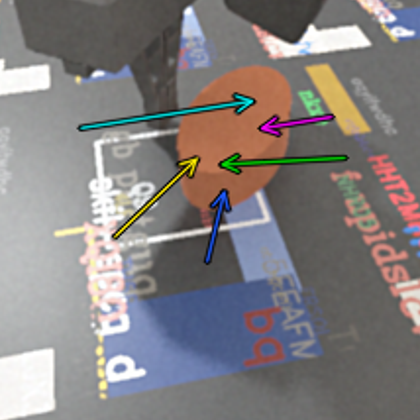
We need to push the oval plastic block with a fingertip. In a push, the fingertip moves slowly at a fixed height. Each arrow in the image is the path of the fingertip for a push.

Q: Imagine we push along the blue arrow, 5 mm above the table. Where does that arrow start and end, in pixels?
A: From (207, 261) to (224, 192)

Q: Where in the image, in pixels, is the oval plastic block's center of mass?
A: (236, 132)

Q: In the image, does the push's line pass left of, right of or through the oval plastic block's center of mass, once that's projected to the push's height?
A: Through it

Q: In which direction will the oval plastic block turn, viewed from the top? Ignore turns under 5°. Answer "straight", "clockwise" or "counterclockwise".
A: straight
